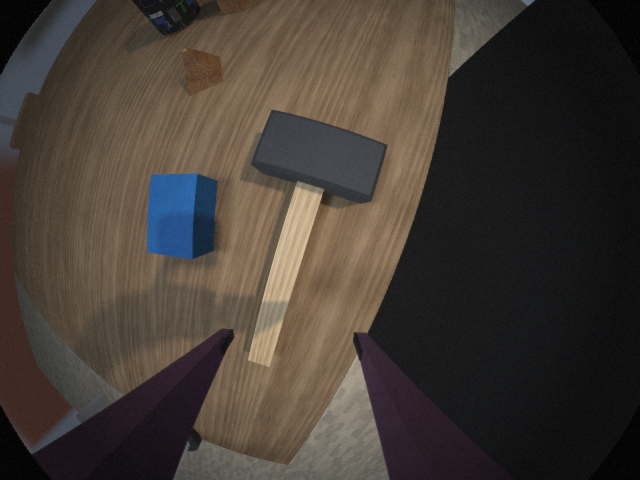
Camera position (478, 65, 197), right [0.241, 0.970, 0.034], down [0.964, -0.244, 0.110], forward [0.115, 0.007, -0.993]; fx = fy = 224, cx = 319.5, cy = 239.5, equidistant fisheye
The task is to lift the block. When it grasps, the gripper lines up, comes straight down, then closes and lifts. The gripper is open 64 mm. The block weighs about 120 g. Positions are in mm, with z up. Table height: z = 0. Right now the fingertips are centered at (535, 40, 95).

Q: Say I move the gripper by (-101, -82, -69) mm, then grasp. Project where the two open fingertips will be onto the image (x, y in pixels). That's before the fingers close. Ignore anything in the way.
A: (153, 202) and (211, 198)

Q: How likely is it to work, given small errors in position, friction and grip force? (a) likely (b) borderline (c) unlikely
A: a

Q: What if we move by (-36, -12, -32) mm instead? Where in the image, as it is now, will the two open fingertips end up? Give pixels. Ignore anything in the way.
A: (216, 263) and (314, 265)

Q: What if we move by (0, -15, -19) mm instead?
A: (223, 321) and (324, 326)

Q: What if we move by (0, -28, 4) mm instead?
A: (191, 341) and (302, 352)

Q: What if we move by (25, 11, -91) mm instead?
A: (285, 306) and (353, 306)
